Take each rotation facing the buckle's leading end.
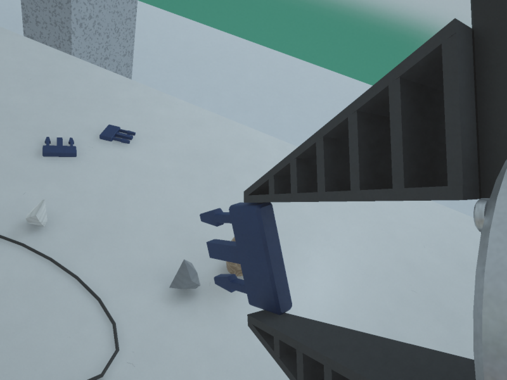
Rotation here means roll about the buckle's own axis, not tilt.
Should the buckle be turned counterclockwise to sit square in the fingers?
Yes
